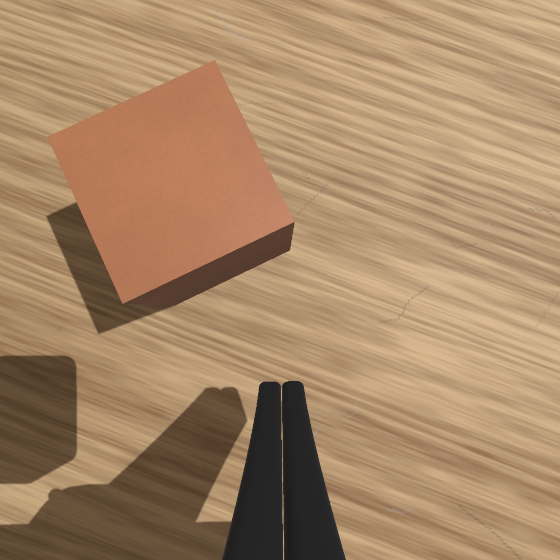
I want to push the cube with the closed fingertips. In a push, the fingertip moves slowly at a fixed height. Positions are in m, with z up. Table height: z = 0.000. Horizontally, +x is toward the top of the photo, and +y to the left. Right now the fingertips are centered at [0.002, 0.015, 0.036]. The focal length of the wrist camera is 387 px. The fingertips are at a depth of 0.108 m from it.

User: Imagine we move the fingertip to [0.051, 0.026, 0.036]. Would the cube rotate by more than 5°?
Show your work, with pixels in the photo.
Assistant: The push goes from [281, 403] to [243, 229].
In the photo, it goes mostly up.
The center of mass is at [191, 204]. Projected to the push's height, it's at [181, 193].
The push's line passes right of the center of mass.
Pushing up, right of the center of mass, turns it counterclockwise.
Answer: Yes
